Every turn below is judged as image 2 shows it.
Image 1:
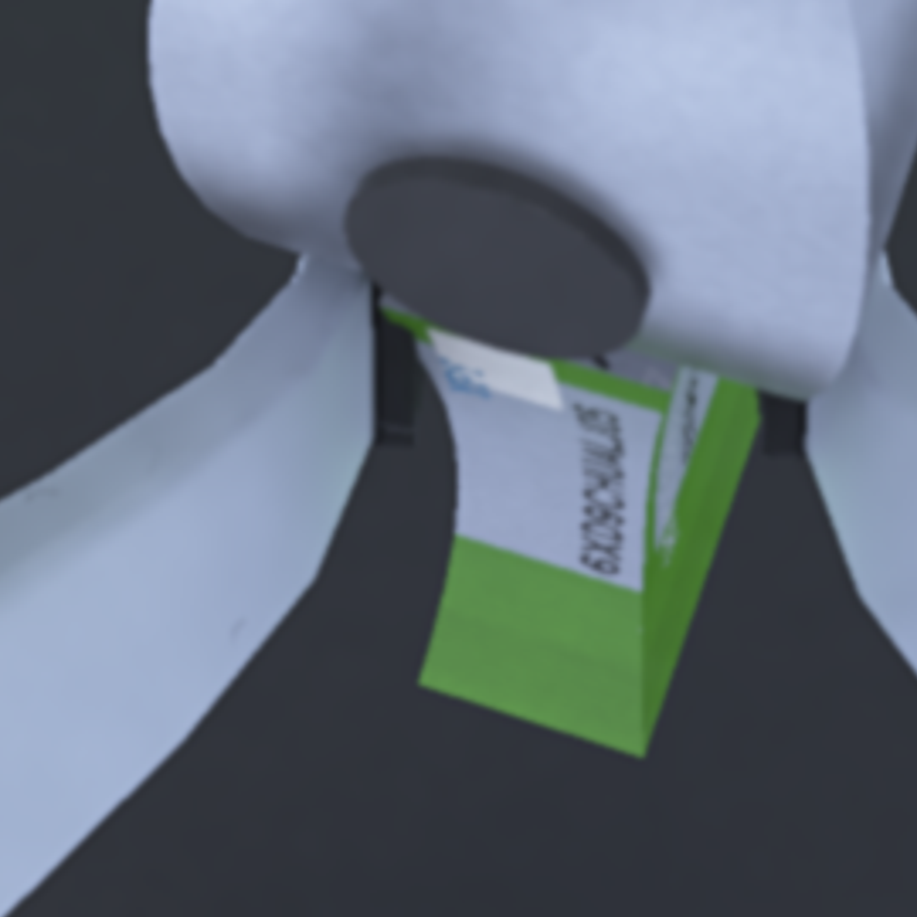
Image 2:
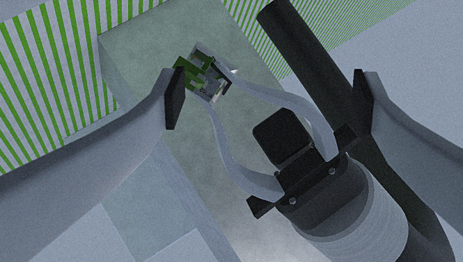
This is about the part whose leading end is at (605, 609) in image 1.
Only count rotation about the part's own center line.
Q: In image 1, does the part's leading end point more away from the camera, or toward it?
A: Away

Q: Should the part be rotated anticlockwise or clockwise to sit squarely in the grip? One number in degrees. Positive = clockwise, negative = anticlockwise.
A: 17
